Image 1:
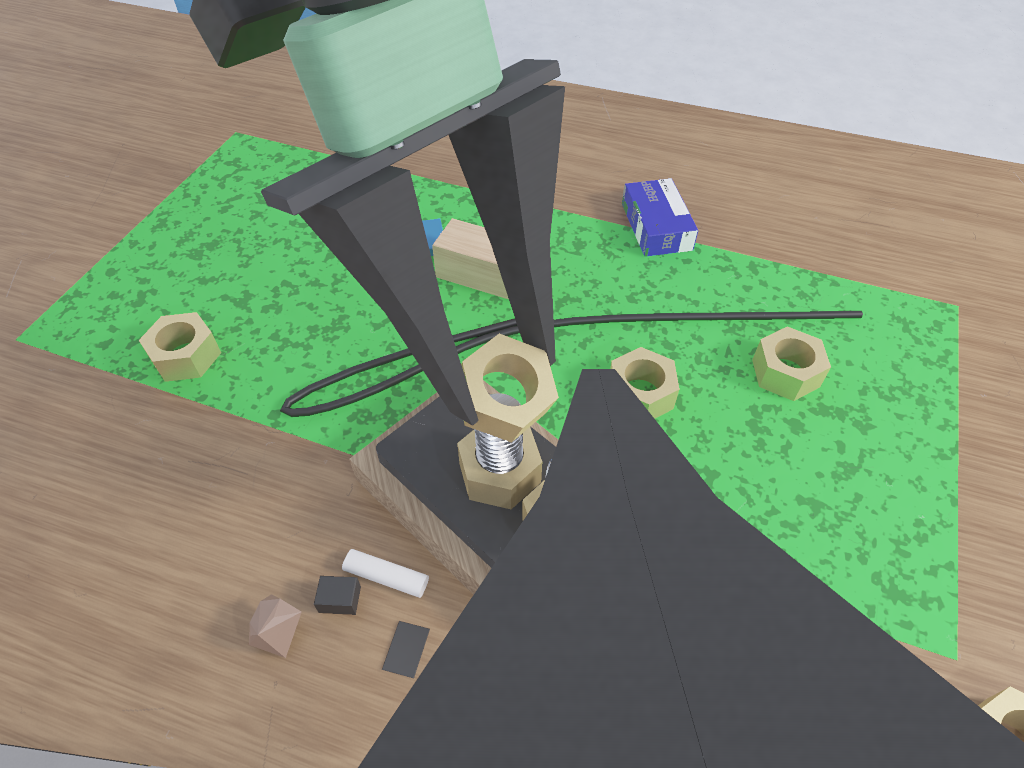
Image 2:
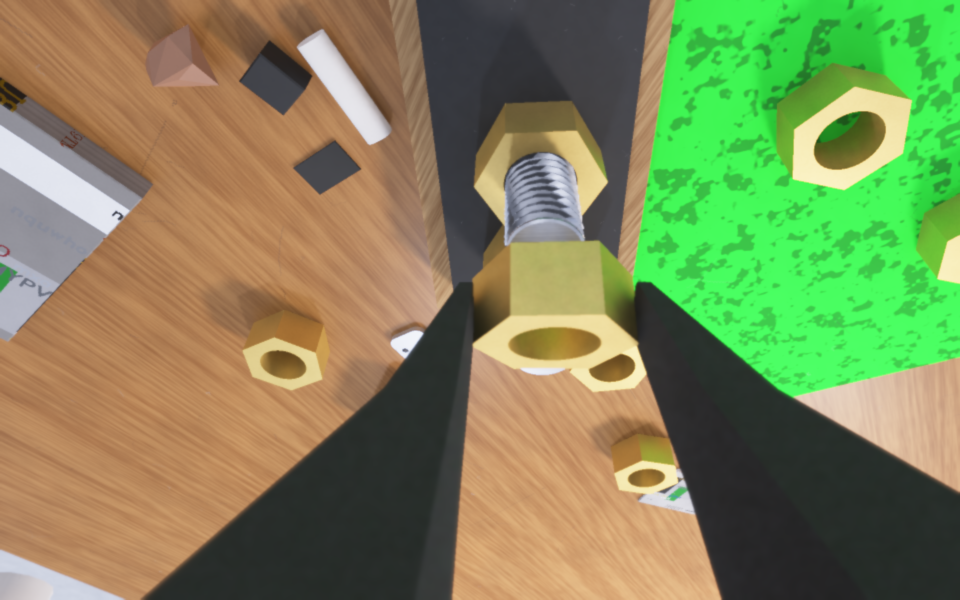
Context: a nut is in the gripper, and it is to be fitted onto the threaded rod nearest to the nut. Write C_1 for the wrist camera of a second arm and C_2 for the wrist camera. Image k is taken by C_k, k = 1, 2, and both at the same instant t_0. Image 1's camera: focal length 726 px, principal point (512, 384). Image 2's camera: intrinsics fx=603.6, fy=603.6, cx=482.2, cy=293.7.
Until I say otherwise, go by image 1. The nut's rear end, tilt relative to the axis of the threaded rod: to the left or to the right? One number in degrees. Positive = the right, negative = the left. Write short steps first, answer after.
Leading end at (500, 396)
20 mm back along its center line: (510, 380)
If it were straight, that would be at (499, 369)
The difference has a component of 10.7 px to the right
At about 2.31 px/mm, that's 10.7 / 2.31 = 4.6 mm
Its rear end leans asin(4.6 / 20) = 13° that way, so its leading end points to the left
Answer: 13
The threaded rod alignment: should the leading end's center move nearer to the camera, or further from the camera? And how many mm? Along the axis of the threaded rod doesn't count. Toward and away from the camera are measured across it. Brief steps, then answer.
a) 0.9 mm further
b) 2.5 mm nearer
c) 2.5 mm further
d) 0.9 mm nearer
Image 1: leading end at (500, 396), threaded rod at (498, 412)
Image 2: leading end at (551, 276), threaded rod at (545, 251)
Let g be the gap along the axis, d the offset away from image 1's camera, and s the offset to the right in image 1
s ≈ 1.0 mm
In image 1 it looks 6.9 mm out along the axis: 0.58 g + 0.81 d = 6.9
In image 2 it looks 6.9 mm out along the axis: 0.64 g - 0.51 d + 0.57 s = 6.9
Solving: g = 10.6 mm, d = 0.9 mm
Answer: d
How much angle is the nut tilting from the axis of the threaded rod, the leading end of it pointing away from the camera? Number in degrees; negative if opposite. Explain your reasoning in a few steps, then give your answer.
Leading end at (500, 396)
20 mm back along its center line: (510, 380)
If it were straight, that would be at (499, 369)
The difference has a component of 9.3 px nearer to the camera
At about 1.81 px/mm, that's 9.3 / 1.81 = 5.1 mm
Its rear end leans asin(5.1 / 20) = 15° that way, so its leading end points further from the camera
Answer: 15
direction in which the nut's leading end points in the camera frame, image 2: [0.02, -0.90, 0.44]
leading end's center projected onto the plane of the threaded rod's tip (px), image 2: (549, 251)
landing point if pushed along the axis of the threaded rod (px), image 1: (500, 410)
